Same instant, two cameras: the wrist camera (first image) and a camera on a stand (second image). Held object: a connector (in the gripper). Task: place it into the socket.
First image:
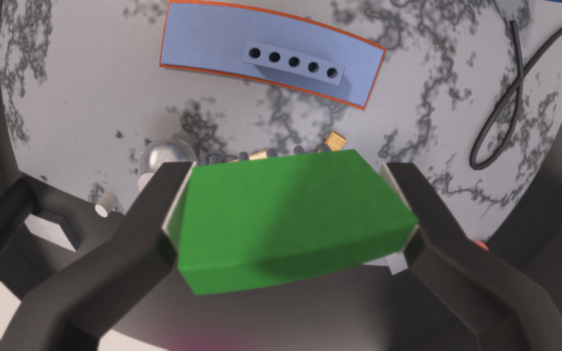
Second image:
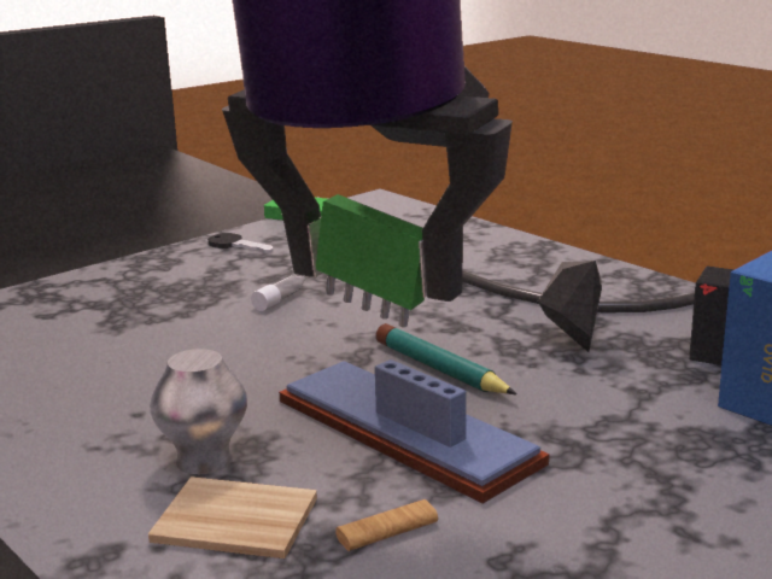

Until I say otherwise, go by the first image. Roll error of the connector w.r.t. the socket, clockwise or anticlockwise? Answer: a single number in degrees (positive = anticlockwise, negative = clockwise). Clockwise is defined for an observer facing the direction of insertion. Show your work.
Across its leading end, its midline runs from (210, 160) to (328, 147)
Matched to the socket, that would run from (209, 146) to (325, 159)
So it's rolled about 14° anticlockwise
Answer: 14
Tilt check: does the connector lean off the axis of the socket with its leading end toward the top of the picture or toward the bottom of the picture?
Up
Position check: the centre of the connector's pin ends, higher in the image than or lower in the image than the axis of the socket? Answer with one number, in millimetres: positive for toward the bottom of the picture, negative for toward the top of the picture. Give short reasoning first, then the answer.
Leading end at (271, 153), socket at (294, 62)
Gap along the axis ≈ 35.3 mm
Pushed straight in, it lands at (273, 115)
Its miss has a component of 53.0 px toward the bottom of the picture
Scale that way ≈ 2.34 px/mm
Offset = 53.0 / 2.34 = 22.6 mm
Answer: 22.6
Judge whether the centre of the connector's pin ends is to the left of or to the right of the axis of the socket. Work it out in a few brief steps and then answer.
Leading end at (271, 153), socket at (294, 62)
Gap along the axis ≈ 35.3 mm
Pushed straight in, it lands at (273, 115)
Its miss has a component of 21.2 px to the left
Scale that way ≈ 2.45 px/mm
Offset = 21.2 / 2.45 = 8.7 mm
Answer: Left
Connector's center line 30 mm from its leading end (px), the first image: (301, 232)
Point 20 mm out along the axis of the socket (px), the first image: (299, 67)
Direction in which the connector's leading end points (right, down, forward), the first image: [-0.22, -0.56, 0.80]
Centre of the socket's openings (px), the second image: (419, 377)
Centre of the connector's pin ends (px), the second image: (365, 308)
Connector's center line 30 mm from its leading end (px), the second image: (376, 235)
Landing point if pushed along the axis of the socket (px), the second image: (368, 396)
